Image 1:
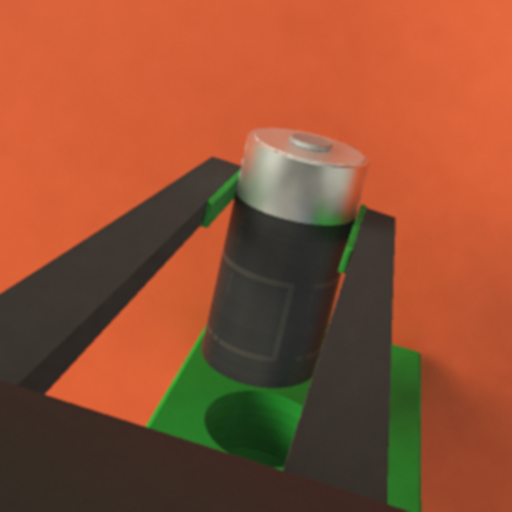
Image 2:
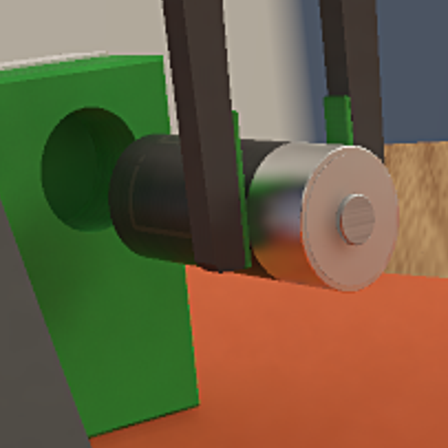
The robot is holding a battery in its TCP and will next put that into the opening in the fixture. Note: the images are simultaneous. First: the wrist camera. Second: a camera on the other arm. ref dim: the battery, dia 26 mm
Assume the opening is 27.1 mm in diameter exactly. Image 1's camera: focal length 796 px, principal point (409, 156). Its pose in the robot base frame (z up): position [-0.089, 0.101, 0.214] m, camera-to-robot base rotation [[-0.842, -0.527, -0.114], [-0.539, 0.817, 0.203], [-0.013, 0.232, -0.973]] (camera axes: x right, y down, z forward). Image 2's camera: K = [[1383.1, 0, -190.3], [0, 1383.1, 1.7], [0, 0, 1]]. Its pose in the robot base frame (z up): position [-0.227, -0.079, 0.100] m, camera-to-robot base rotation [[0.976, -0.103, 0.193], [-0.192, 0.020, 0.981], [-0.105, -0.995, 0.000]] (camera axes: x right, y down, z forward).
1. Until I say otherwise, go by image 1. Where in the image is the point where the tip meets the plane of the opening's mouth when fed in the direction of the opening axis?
(245, 405)
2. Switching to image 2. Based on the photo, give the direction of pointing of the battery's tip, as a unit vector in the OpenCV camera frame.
[-0.49, 0.04, 0.87]
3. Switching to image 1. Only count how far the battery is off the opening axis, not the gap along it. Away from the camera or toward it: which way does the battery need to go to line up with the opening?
toward
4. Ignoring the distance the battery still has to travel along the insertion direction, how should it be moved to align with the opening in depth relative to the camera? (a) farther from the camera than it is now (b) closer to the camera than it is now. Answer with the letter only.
b
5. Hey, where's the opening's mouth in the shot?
(265, 426)
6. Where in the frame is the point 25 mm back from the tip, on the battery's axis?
(284, 254)
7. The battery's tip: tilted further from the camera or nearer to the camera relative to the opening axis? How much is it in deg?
0.8 deg nearer
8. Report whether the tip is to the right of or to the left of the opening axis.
left
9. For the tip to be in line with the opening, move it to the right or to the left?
right
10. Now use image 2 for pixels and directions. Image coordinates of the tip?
(154, 195)
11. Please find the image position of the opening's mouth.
(92, 169)
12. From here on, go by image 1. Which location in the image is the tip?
(260, 357)
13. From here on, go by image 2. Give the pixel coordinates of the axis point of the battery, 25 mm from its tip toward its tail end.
(245, 206)
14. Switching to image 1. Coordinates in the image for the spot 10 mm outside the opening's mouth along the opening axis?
(277, 387)
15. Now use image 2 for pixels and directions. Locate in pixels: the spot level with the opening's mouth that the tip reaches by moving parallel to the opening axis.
(115, 191)
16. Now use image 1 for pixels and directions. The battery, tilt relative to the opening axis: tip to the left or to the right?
right
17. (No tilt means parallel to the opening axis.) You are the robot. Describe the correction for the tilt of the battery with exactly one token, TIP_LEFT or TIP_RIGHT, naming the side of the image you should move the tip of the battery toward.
TIP_LEFT
